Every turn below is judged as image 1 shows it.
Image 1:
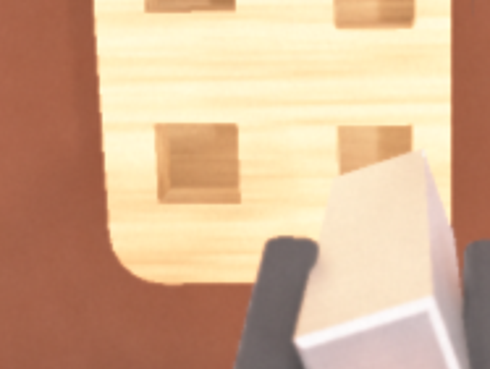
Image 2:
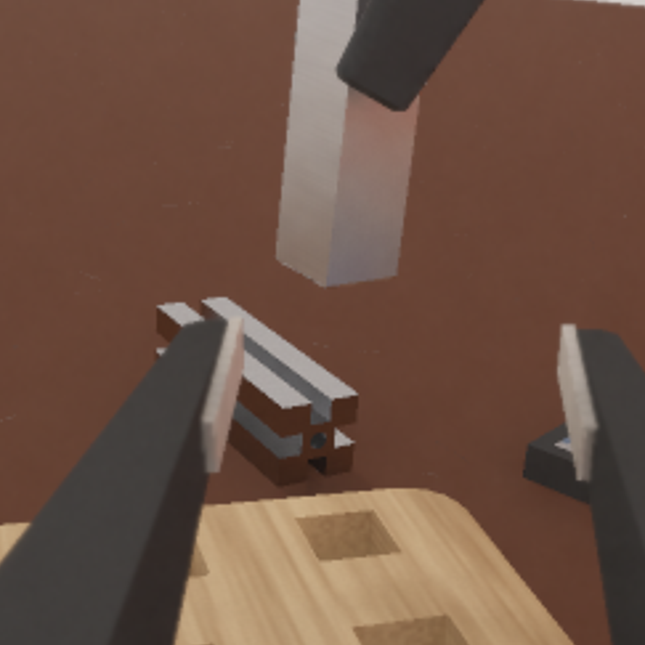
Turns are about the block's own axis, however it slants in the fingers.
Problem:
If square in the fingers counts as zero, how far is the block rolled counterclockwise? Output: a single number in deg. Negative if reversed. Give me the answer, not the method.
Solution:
+20

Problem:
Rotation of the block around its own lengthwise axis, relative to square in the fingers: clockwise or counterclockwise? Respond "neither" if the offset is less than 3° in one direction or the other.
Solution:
Counterclockwise
